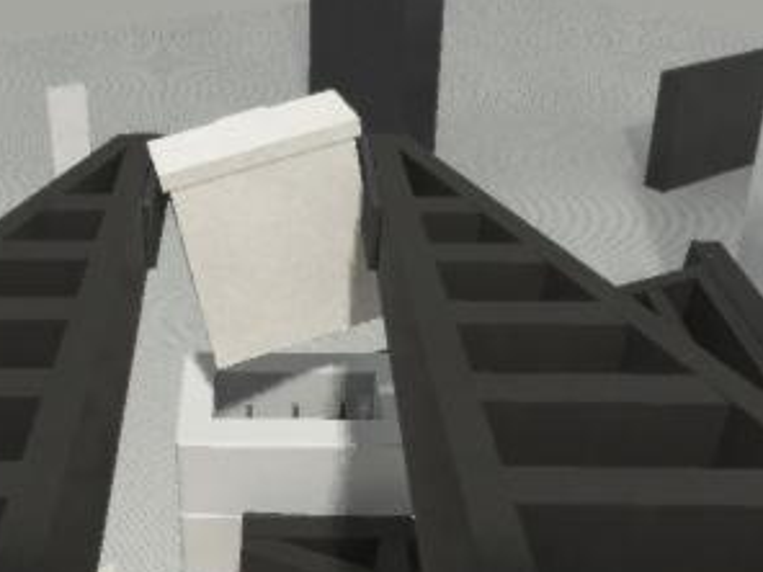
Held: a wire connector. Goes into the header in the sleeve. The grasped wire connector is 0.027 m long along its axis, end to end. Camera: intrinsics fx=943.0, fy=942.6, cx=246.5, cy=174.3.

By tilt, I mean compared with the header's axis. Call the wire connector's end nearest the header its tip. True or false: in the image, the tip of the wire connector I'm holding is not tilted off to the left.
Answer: True

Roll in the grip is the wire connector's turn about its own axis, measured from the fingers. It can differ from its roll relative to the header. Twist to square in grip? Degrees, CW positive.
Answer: +14.7°

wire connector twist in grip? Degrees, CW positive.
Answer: -14.7°

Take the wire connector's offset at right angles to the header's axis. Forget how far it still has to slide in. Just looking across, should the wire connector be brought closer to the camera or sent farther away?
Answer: closer

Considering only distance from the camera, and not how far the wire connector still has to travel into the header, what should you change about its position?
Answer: Move it closer to the camera

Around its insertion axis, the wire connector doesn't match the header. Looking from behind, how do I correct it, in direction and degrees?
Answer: Clockwise by 14.7°

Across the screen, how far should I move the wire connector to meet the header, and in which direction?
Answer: 0.8 mm to the right

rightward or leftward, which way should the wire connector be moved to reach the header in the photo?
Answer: rightward
